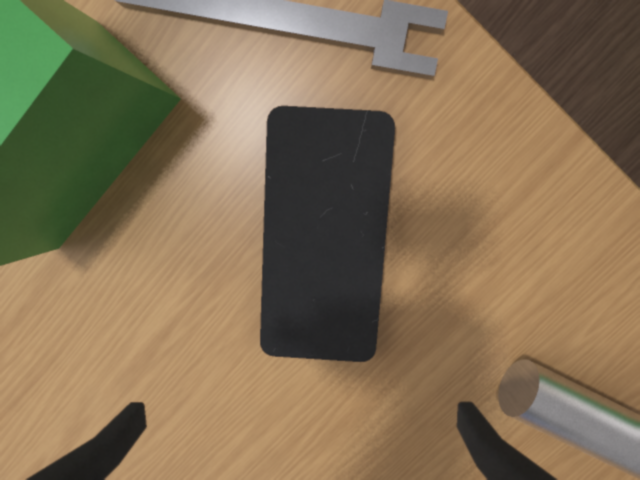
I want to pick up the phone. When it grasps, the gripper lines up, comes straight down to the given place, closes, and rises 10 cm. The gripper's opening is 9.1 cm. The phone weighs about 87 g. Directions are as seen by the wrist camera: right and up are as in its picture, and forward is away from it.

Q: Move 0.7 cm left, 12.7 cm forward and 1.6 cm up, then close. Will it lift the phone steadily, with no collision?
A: No.

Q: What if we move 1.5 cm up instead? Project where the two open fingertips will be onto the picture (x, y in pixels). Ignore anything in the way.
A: (146, 363) and (457, 362)

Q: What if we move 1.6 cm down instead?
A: (145, 470) and (457, 471)

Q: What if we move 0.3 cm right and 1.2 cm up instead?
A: (156, 376) and (467, 375)
